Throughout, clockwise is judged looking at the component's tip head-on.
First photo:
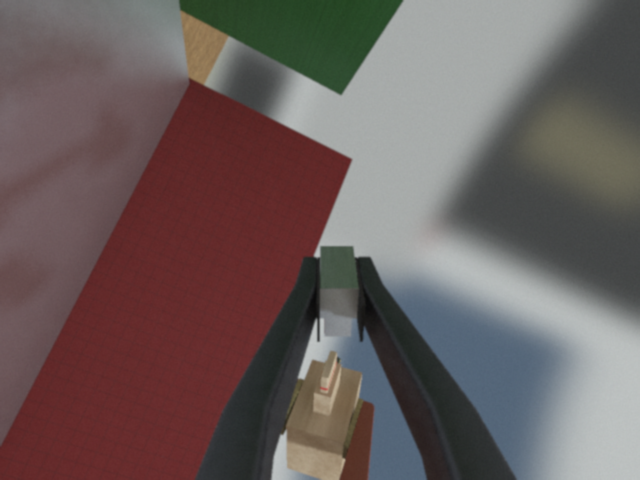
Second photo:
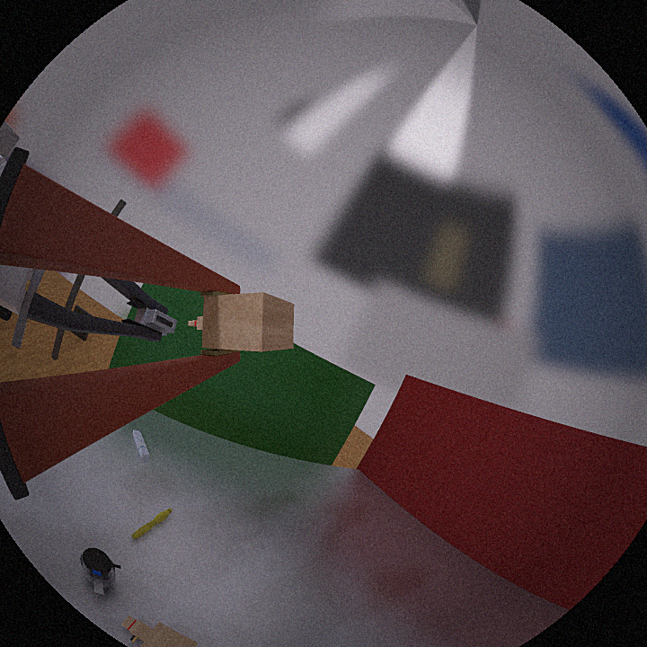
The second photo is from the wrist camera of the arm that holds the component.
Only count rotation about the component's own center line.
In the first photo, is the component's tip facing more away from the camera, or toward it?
Toward
